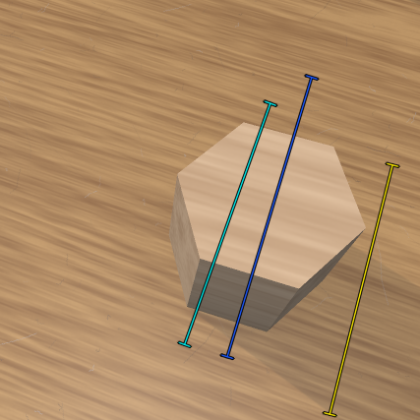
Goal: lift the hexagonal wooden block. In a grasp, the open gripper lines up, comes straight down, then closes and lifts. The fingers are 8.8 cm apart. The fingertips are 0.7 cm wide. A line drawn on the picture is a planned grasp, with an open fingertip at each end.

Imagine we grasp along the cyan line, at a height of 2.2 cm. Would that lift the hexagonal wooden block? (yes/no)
yes
